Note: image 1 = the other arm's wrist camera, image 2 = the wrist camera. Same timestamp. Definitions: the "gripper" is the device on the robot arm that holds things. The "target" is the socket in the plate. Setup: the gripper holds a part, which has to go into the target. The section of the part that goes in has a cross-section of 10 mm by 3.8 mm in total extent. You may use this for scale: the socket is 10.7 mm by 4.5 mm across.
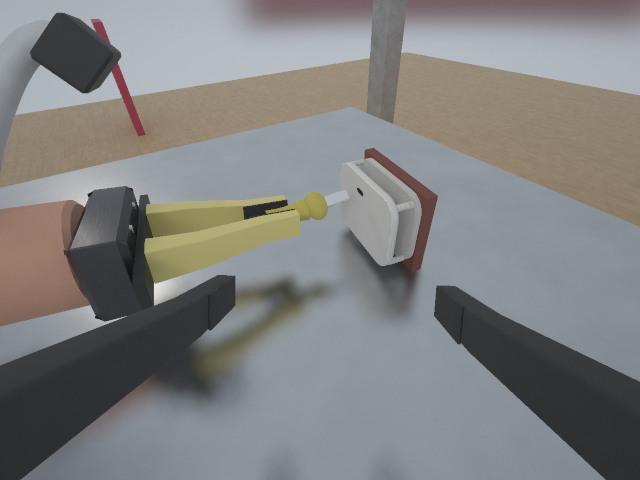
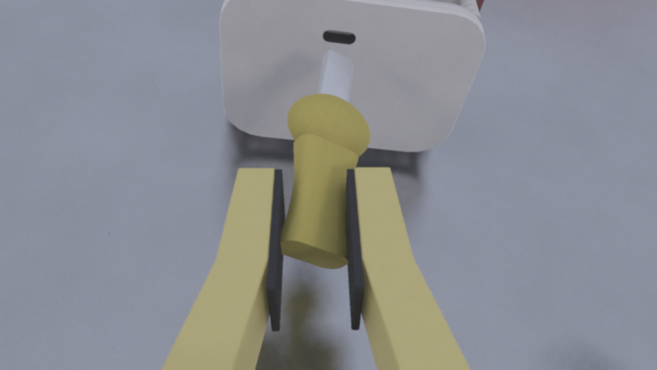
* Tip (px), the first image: [347, 194]
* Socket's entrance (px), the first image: [360, 191]
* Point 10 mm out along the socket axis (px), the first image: [348, 194]
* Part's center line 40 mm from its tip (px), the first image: [300, 211]
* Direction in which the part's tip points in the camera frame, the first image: [0.94, -0.33, 0.12]
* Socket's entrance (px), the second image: [339, 37]
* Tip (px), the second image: [338, 58]
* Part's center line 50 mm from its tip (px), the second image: [319, 200]
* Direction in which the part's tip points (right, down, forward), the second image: [0.10, -0.85, 0.52]
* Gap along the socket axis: 11 mm
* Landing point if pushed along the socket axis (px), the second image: [339, 37]
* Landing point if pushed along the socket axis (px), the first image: [360, 191]
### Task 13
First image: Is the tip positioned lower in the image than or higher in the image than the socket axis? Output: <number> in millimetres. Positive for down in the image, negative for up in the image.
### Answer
0
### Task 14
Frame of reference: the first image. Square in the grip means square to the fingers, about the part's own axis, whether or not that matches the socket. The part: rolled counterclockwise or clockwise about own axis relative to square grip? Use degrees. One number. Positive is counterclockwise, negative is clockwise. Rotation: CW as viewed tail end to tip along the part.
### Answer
-30
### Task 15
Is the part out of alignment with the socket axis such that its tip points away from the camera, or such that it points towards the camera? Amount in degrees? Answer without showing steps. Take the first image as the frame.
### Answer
Towards, 8°
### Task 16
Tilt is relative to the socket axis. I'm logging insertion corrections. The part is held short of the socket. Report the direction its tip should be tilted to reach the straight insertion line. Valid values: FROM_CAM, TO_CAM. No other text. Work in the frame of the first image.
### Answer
FROM_CAM
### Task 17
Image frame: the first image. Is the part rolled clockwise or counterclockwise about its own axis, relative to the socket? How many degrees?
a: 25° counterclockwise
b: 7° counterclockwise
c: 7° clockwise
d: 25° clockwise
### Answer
d
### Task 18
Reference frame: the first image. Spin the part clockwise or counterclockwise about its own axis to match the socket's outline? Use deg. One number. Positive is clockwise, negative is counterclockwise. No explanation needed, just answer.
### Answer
-25
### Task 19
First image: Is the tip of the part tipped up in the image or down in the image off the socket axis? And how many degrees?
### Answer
Up, 5°
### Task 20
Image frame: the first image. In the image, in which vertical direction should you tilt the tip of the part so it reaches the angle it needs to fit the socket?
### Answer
Down
